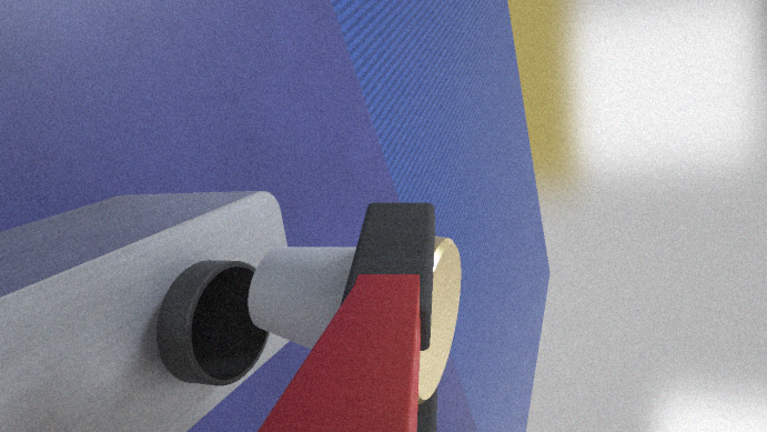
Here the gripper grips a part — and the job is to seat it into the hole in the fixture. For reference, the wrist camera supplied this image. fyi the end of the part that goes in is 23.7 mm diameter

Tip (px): (273, 287)
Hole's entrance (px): (234, 322)
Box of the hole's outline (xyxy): [191, 266, 269, 379]
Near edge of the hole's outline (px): (192, 321)
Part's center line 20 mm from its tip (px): (356, 303)
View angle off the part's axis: 60 degrees
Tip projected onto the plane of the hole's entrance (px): (243, 286)

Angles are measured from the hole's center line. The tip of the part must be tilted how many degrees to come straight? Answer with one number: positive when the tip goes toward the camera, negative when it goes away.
-7°

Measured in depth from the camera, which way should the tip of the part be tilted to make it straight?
Away from the camera

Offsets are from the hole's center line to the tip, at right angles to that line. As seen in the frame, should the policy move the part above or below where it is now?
Below

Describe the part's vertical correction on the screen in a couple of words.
Move it down

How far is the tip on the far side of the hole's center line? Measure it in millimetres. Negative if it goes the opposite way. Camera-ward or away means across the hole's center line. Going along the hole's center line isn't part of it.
1.6

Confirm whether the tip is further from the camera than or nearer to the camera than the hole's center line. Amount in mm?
Further, 1.6 mm

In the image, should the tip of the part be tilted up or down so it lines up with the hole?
down
